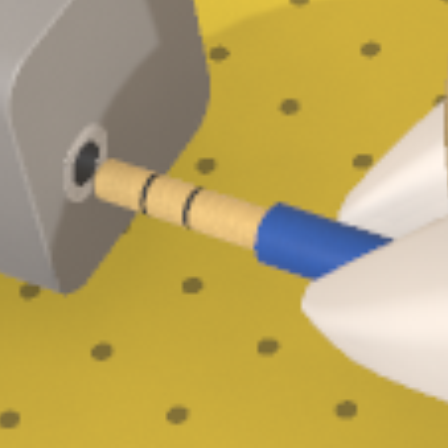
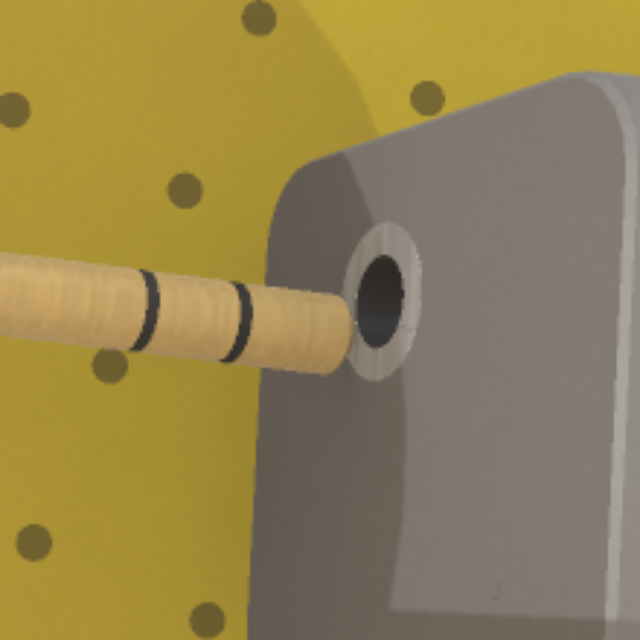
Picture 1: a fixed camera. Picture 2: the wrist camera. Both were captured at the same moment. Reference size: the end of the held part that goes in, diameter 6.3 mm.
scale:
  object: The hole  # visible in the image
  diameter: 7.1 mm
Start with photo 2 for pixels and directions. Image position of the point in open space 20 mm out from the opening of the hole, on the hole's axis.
(121, 282)

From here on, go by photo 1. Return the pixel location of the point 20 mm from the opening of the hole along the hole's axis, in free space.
(204, 202)

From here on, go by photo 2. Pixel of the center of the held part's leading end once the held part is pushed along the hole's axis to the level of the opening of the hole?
(343, 336)

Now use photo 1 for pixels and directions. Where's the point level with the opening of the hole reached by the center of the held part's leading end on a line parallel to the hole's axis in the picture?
(100, 176)

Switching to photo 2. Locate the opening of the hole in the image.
(379, 301)

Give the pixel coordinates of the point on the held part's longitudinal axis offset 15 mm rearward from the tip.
(159, 313)

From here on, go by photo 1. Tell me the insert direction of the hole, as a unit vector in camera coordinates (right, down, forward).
[-0.92, -0.30, 0.26]

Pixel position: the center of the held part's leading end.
(102, 177)

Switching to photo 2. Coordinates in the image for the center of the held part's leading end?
(339, 336)

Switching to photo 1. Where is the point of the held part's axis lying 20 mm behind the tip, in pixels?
(214, 214)

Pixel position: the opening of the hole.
(85, 163)

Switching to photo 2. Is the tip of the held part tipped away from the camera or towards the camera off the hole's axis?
Away

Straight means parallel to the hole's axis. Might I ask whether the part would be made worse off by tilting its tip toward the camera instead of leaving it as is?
No

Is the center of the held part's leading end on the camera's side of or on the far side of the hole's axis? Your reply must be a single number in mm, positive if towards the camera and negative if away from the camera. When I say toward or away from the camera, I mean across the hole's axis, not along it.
-5.1

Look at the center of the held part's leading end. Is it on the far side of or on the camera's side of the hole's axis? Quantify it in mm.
5.1 mm to the far side
